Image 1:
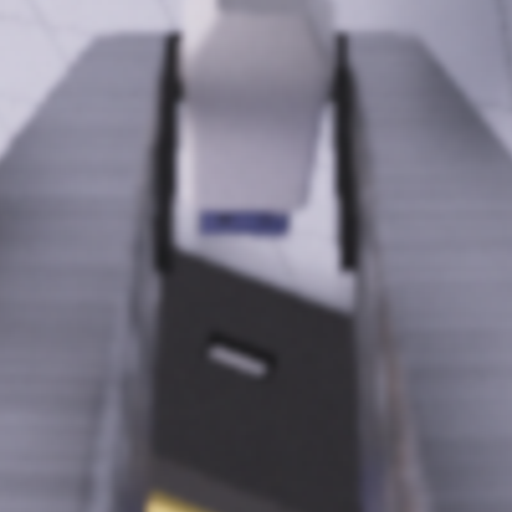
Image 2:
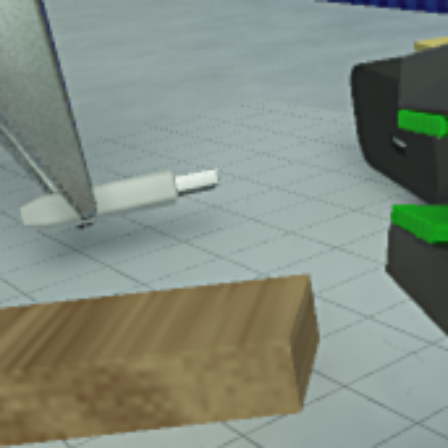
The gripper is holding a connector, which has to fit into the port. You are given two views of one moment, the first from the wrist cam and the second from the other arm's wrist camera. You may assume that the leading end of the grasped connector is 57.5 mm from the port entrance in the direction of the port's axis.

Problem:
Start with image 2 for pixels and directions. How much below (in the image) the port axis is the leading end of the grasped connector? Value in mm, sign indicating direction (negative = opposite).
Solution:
-1.4

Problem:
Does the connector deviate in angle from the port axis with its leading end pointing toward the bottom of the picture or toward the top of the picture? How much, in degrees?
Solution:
0°

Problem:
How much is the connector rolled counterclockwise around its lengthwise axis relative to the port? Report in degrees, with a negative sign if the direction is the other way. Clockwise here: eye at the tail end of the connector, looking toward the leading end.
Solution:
22
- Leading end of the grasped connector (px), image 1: [243, 221]
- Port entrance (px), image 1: [239, 355]
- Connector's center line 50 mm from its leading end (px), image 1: [261, 7]
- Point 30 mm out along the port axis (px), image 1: [246, 290]
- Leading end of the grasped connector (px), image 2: [215, 178]
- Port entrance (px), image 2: [397, 145]
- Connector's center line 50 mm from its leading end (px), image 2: [33, 216]
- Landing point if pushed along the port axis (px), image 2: [398, 141]
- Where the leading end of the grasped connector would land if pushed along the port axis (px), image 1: [232, 361]
